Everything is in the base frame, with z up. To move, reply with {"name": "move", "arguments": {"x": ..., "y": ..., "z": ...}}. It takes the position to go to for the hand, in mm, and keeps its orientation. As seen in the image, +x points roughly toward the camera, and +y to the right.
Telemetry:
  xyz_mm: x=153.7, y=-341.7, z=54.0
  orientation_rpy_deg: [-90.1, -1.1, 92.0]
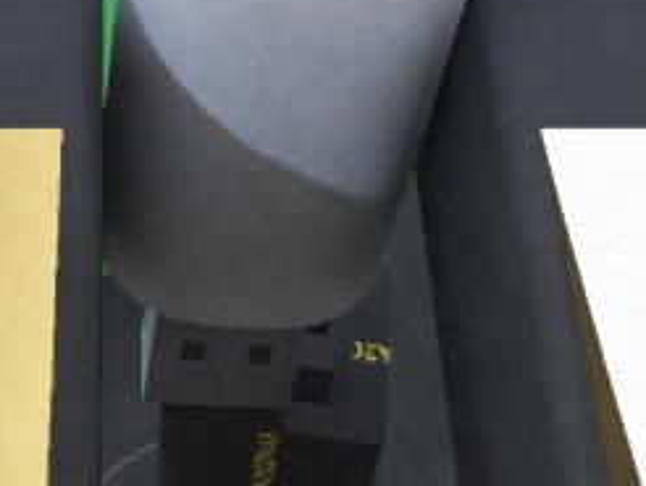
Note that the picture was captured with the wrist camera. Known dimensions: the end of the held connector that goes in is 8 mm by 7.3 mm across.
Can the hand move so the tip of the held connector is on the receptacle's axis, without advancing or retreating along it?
{"name": "move", "arguments": {"x": 152.6, "y": -337.8, "z": 54.0}}

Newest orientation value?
[-90.1, -1.1, 92.0]

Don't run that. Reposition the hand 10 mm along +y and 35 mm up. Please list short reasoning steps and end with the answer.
Now at x=153.7, y=-341.7, z=54.0
Move by x=0.0, y=10.0, z=35.0
x: 153.7 + 0.0 = 153.7
y: -341.7 + 10.0 = -331.7
z: 54.0 + 35.0 = 89.0
So: {"name": "move", "arguments": {"x": 153.7, "y": -331.7, "z": 89.0}}
